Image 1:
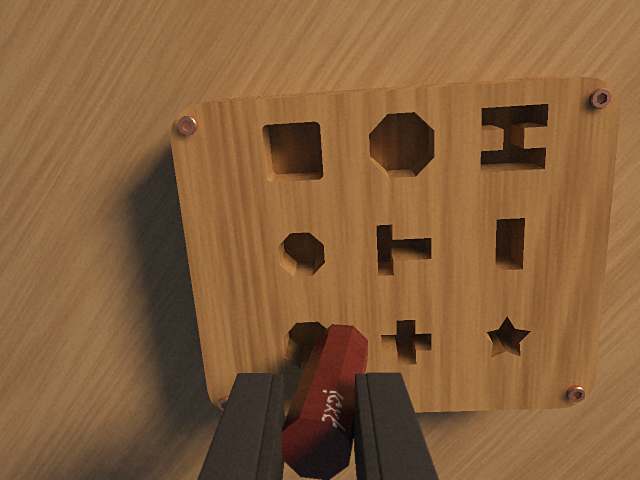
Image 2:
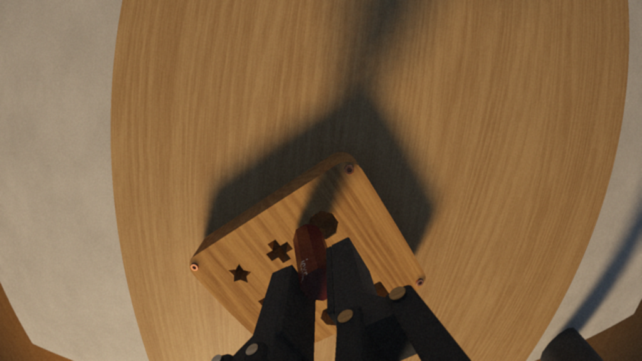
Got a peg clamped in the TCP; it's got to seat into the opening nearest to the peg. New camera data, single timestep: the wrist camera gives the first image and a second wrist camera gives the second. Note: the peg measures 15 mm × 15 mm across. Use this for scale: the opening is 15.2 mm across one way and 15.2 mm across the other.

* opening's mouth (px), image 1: (308, 346)
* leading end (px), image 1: (342, 348)
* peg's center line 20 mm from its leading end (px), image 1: (332, 384)
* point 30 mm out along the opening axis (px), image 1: (300, 404)
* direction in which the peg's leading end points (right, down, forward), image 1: [0.17, -0.28, 0.94]
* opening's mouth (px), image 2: (323, 225)
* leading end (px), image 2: (308, 237)
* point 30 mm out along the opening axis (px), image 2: (326, 253)
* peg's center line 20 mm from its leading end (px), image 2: (312, 254)
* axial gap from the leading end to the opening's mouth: 2.5 mm
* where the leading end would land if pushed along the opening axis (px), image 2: (308, 235)
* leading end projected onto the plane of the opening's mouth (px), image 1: (342, 343)

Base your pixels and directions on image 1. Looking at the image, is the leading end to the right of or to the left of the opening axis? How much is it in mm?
10.0 mm right

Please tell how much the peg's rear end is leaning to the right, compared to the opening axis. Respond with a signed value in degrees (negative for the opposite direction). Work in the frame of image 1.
-6.8

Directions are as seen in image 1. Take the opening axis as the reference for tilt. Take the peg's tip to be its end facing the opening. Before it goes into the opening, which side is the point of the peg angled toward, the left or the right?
It's angled toward the right.

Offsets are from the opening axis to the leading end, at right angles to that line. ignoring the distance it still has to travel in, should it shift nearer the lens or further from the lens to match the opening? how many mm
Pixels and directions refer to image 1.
further from the lens, 1.8 mm

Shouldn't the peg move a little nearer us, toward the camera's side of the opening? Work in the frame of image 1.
No
